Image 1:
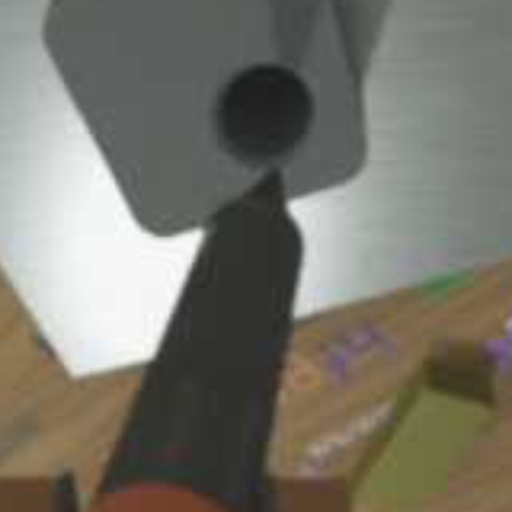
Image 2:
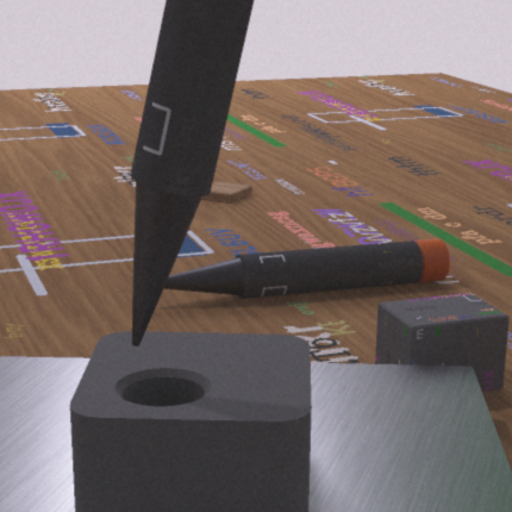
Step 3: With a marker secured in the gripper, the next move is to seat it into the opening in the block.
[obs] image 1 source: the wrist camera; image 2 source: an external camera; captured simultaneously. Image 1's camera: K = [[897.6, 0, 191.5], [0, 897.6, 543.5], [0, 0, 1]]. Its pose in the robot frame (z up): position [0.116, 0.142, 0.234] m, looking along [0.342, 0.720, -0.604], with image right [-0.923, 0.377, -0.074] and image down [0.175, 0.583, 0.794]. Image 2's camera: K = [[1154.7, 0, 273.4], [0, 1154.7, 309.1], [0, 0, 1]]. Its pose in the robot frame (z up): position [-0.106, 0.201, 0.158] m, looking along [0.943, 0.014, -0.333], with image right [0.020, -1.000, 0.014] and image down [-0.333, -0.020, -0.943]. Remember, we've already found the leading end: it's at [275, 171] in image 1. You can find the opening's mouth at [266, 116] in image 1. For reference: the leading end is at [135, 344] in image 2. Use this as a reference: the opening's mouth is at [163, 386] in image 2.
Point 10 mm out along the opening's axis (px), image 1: [265, 141]
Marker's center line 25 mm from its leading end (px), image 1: [262, 216]
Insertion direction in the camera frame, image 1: [0.07, -0.79, 0.60]
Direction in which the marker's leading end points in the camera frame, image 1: [0.17, -0.65, 0.74]
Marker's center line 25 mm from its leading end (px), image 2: [156, 246]
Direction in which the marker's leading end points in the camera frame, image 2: [-0.23, 0.92, 0.31]
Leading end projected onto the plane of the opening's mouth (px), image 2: [136, 386]
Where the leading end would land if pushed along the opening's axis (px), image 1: [276, 144]
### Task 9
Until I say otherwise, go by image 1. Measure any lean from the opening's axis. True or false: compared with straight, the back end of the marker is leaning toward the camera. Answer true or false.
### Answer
true
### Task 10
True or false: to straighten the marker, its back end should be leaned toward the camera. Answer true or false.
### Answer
false
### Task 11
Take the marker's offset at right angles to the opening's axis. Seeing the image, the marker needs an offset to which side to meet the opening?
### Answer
The left
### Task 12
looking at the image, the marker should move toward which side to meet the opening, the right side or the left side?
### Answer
the left side
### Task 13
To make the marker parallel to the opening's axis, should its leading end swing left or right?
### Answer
Left
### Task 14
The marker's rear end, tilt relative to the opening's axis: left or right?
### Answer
Left
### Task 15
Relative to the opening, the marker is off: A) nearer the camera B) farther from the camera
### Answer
B
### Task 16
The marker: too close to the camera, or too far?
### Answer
Too far
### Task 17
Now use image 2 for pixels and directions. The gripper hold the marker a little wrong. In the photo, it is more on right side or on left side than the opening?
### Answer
Left side
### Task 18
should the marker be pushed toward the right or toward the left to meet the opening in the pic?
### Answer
toward the right
